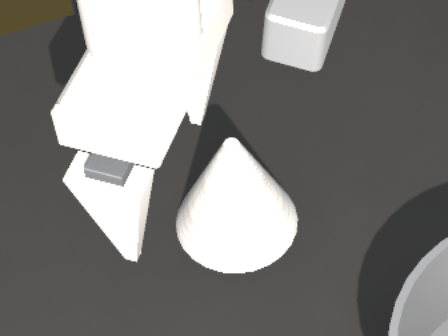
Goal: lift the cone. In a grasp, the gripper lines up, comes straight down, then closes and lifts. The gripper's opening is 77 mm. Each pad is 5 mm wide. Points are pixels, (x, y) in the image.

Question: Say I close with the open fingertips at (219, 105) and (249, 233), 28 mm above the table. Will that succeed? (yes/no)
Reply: yes
